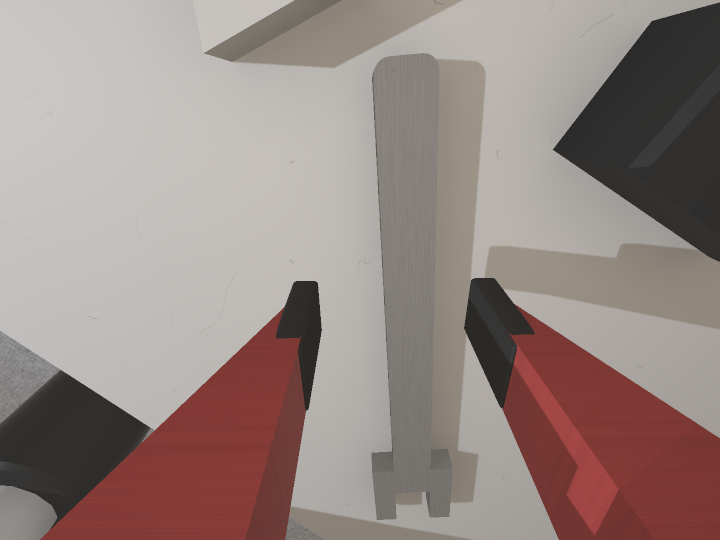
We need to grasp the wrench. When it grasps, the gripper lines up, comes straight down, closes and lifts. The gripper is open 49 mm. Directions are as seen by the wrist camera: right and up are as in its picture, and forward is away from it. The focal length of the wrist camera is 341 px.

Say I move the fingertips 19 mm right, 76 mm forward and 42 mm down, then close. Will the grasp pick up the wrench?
Yes.
